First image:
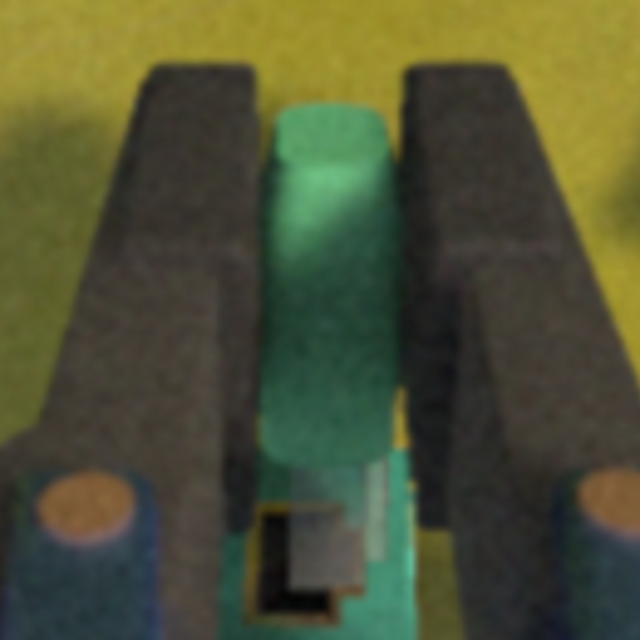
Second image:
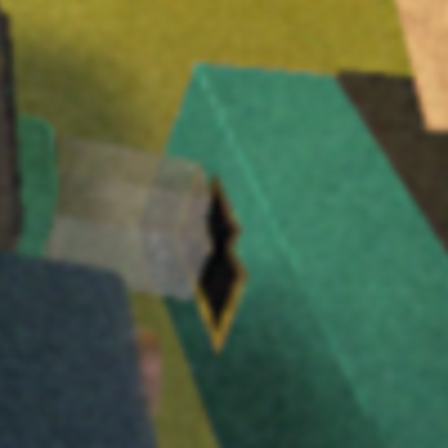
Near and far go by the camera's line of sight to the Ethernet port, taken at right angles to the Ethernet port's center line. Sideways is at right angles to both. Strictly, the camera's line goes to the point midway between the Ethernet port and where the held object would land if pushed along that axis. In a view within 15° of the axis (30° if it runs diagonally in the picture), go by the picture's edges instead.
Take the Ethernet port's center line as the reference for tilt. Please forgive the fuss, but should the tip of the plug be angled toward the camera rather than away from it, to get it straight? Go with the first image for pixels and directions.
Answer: No
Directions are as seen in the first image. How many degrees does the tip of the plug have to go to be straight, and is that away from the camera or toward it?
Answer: 10°, away from the camera
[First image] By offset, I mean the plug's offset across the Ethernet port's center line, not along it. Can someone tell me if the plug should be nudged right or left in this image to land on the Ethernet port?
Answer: It should be nudged left.
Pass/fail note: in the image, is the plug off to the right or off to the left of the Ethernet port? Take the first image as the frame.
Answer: Off to the right
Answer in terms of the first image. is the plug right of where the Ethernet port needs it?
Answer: yes
